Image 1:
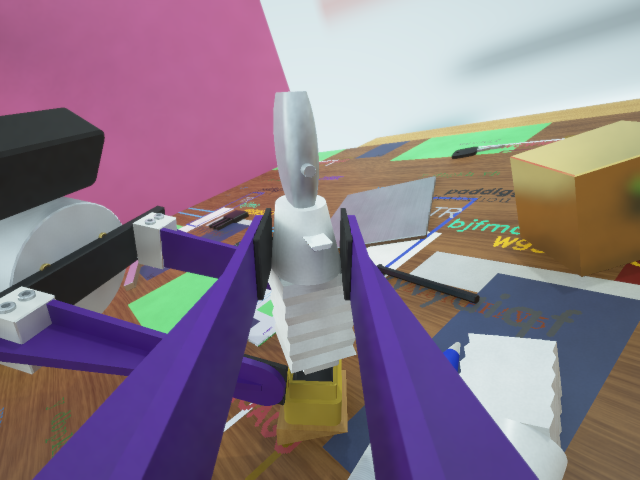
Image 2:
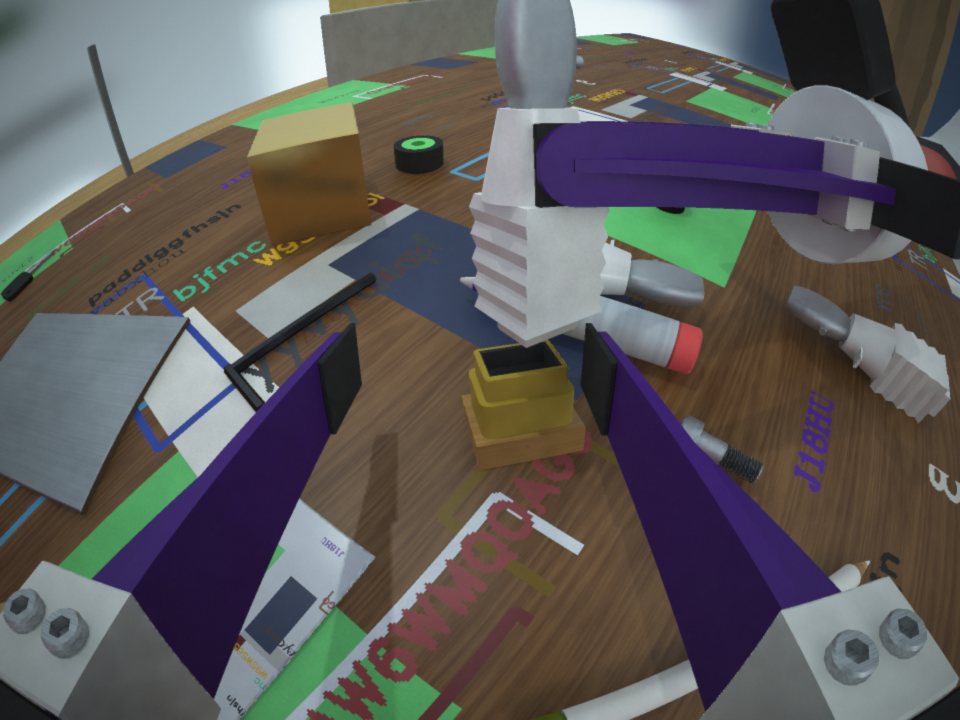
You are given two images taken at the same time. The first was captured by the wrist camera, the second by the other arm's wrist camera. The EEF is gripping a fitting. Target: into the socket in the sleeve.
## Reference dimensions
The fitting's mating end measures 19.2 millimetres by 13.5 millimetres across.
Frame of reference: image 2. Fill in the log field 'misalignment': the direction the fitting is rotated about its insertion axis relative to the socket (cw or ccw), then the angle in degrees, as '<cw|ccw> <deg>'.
ccw 21

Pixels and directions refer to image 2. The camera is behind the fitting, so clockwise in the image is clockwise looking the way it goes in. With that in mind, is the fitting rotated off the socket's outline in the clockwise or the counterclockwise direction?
It's rotated off in the counterclockwise direction.

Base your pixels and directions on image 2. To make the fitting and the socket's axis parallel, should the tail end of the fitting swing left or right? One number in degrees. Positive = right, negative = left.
-1

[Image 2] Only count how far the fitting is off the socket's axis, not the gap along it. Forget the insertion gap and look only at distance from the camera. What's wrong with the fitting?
Too far from the camera.

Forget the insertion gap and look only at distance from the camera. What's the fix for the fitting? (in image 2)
Move it toward the camera.

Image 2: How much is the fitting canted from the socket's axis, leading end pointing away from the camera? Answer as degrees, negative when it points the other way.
4

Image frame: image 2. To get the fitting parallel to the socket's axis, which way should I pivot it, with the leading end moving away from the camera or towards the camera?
towards

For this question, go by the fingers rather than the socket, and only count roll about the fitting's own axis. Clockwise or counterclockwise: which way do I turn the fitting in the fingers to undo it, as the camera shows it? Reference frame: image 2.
clockwise

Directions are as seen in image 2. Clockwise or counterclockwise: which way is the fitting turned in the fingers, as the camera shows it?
counterclockwise

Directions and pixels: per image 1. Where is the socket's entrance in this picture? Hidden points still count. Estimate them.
[314, 361]

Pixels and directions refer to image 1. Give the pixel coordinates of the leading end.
[314, 354]

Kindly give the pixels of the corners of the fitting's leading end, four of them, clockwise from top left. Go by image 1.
[292, 344], [321, 336], [337, 365], [305, 374]

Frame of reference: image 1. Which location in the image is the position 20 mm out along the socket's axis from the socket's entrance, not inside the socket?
[314, 321]

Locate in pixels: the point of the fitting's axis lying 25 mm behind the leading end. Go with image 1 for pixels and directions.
[309, 299]

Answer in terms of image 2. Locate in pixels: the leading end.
[537, 328]

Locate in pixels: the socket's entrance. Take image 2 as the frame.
[519, 358]

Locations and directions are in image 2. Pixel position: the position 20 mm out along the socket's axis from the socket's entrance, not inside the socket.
[517, 295]

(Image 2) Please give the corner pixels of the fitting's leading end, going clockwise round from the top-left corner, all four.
[499, 329], [547, 312], [575, 328], [526, 347]

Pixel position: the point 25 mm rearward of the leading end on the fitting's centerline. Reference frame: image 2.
[538, 247]

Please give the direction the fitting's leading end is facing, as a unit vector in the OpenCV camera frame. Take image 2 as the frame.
[0.04, 0.83, 0.55]

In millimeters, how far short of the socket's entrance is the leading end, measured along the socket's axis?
9 mm

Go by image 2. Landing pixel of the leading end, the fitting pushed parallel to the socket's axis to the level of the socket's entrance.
[537, 354]

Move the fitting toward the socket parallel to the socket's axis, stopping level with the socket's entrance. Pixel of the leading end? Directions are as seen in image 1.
[314, 371]
